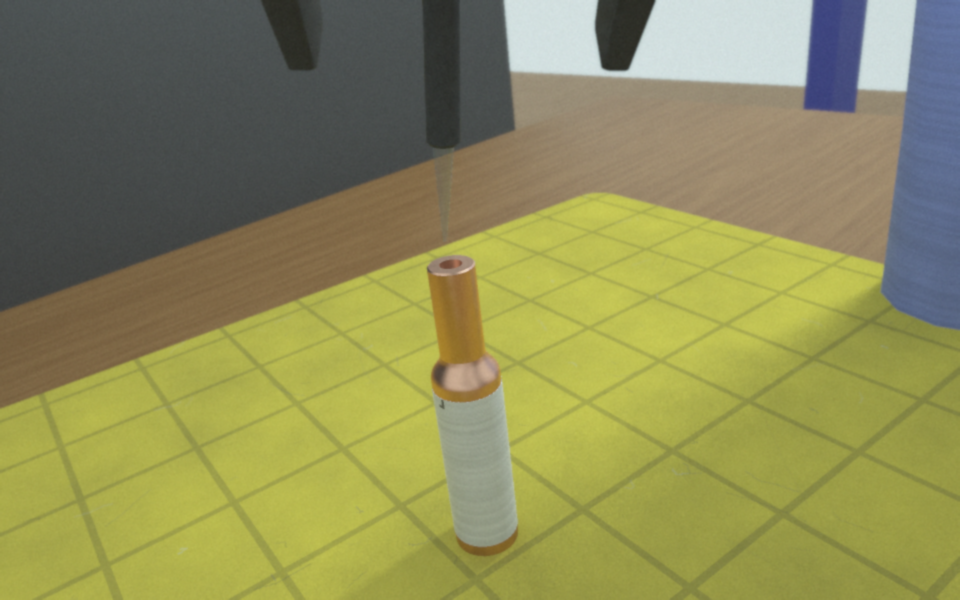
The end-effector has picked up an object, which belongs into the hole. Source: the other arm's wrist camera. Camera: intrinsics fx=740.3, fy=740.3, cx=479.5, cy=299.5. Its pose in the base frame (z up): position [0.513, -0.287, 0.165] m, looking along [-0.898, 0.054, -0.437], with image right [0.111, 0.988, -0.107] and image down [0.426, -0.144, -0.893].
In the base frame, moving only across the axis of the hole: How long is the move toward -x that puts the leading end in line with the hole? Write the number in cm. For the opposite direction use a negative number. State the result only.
-0.32
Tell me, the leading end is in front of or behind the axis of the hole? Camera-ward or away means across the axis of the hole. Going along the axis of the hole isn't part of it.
Behind
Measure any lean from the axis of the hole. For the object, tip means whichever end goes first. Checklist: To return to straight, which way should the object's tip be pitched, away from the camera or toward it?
The tip should be pitched 2.1° toward the camera.
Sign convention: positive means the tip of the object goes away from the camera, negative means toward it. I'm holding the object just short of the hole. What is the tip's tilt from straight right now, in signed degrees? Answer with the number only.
2.1
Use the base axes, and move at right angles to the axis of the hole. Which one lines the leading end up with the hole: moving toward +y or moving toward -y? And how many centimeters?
0.06 cm +y
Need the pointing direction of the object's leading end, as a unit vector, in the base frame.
[-0.04, -0.11, -0.99]
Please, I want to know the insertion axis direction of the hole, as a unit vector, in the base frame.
[0.00, 0.00, -1.00]
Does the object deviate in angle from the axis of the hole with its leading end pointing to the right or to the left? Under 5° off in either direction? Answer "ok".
Left
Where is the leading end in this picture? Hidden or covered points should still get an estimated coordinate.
[444, 241]
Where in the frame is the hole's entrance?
[450, 264]
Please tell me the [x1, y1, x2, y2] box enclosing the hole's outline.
[438, 259, 462, 269]
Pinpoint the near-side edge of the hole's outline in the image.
[451, 268]
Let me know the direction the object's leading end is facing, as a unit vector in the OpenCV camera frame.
[-0.01, 0.89, 0.46]
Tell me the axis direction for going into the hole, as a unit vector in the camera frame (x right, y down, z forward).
[0.11, 0.89, 0.44]
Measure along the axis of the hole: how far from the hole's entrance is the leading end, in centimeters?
0.52 cm
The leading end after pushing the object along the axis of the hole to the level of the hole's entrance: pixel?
[447, 259]
